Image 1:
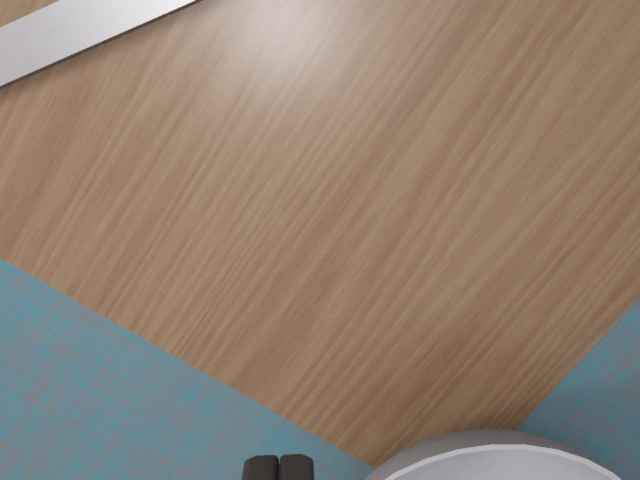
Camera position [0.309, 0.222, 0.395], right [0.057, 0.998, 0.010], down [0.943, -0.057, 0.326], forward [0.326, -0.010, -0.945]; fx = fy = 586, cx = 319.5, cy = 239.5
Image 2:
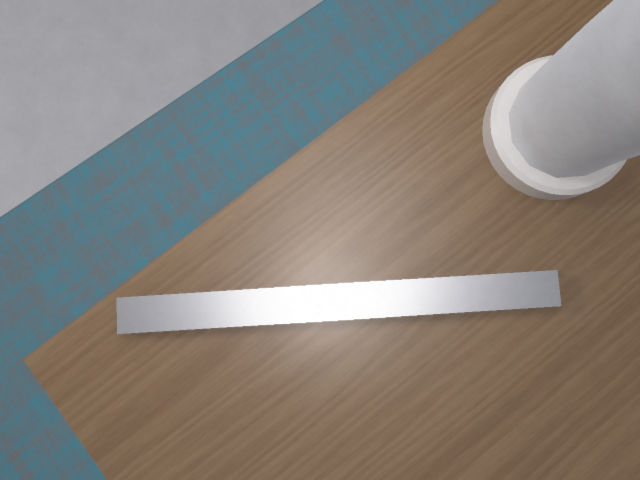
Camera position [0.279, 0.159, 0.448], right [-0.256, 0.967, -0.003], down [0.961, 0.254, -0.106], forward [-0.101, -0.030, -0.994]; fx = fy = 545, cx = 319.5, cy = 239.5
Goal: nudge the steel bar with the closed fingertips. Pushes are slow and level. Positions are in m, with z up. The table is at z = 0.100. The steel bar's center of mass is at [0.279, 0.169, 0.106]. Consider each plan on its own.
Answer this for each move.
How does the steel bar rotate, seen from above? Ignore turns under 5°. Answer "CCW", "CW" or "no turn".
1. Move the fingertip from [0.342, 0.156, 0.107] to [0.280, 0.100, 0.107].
CW
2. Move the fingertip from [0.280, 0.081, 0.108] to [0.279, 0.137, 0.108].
no turn
